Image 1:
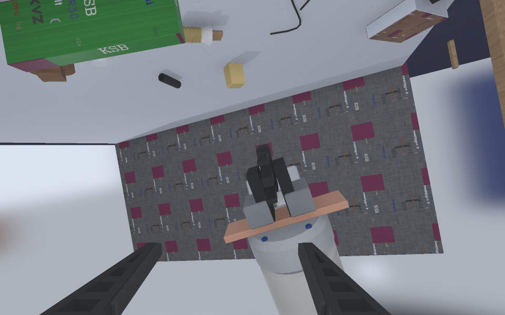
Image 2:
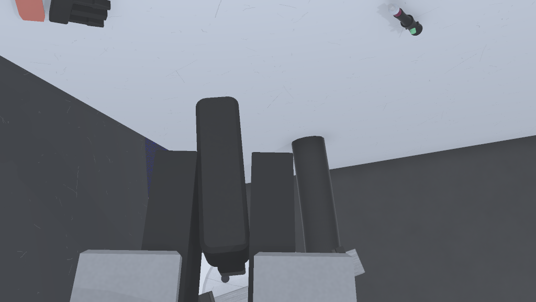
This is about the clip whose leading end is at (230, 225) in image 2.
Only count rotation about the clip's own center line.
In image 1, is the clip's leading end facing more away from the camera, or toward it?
Toward
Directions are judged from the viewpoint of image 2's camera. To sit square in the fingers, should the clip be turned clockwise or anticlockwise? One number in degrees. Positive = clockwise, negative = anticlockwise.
6.2
